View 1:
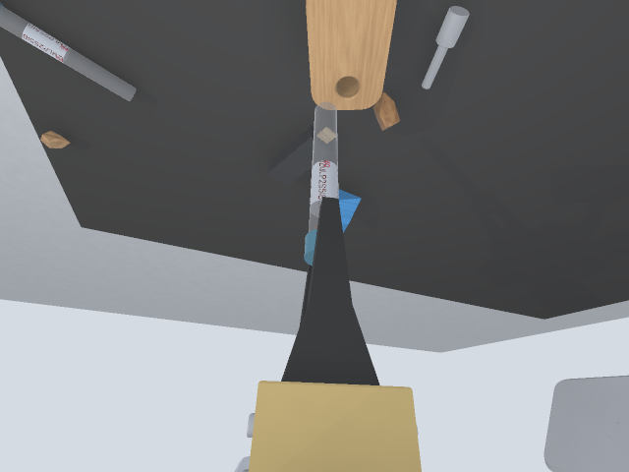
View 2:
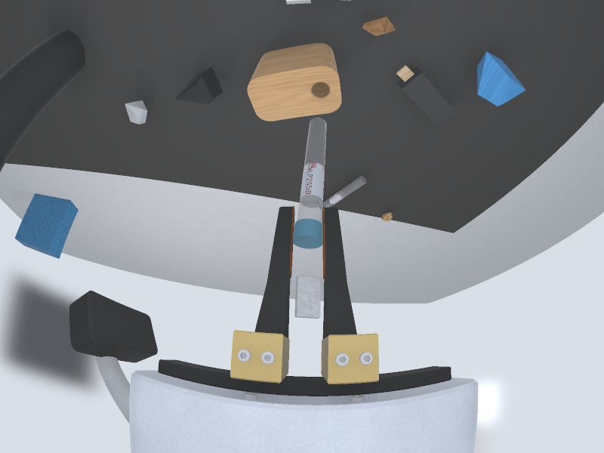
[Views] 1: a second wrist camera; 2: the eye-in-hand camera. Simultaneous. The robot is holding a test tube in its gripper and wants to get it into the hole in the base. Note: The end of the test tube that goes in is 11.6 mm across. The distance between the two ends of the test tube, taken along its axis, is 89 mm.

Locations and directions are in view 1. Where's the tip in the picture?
[325, 110]
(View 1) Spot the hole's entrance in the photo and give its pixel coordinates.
[347, 88]
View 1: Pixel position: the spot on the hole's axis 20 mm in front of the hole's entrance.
[348, 111]
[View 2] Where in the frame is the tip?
[318, 123]
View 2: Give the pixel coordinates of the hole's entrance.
[320, 90]
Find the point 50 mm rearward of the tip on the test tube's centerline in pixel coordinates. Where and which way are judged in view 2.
[313, 178]
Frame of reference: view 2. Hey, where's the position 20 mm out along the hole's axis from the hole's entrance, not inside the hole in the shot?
[321, 104]
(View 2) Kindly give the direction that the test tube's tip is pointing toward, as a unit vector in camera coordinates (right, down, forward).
[0.09, -0.87, 0.49]
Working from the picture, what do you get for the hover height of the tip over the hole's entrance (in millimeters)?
24.8 mm
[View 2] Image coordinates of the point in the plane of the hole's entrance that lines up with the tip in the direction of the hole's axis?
[317, 105]
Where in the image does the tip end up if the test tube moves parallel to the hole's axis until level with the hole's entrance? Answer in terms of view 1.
[326, 81]
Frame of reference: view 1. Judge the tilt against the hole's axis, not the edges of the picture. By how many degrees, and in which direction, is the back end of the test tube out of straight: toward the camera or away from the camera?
4°, toward the camera
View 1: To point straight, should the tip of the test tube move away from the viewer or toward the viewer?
toward
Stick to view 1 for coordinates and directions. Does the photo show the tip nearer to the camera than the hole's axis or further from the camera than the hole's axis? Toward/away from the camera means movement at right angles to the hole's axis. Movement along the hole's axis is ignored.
nearer
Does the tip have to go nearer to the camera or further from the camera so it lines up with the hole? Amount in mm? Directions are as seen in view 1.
further, 4.6 mm
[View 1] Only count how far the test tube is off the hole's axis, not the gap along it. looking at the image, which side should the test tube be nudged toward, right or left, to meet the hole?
right
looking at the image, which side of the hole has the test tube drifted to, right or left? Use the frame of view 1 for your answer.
left
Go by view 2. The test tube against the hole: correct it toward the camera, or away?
toward the camera
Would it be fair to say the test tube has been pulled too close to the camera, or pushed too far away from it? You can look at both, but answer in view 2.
pushed
